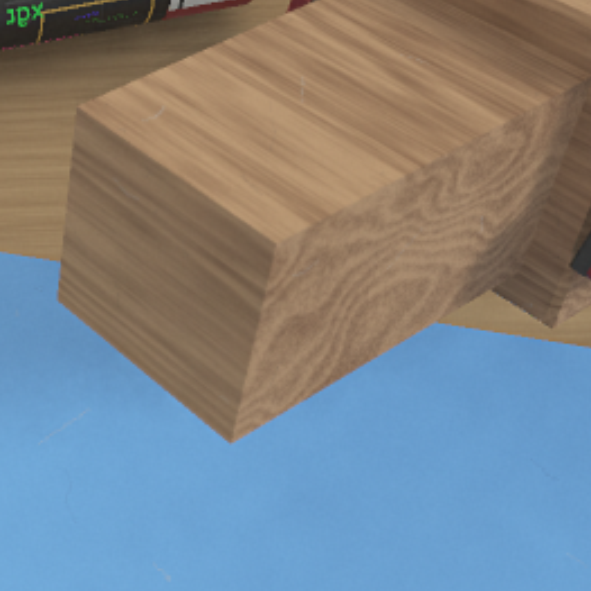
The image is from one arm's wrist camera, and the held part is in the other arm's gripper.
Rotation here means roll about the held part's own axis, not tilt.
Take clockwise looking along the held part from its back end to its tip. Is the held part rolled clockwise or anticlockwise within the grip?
clockwise
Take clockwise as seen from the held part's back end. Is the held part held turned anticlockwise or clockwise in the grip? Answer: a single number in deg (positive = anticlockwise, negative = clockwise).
-8
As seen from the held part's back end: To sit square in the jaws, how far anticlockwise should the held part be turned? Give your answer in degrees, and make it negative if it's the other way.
8
